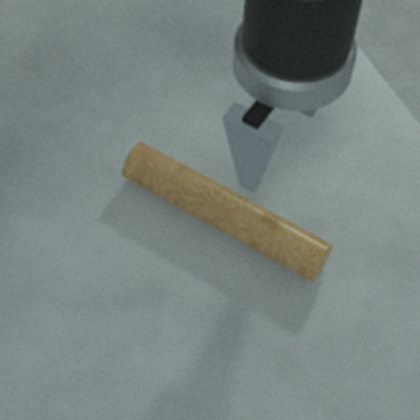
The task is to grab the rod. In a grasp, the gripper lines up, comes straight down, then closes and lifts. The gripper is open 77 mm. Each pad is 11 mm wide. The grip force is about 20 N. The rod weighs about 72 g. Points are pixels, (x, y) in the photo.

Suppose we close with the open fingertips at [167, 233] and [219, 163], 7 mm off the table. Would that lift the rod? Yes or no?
Yes
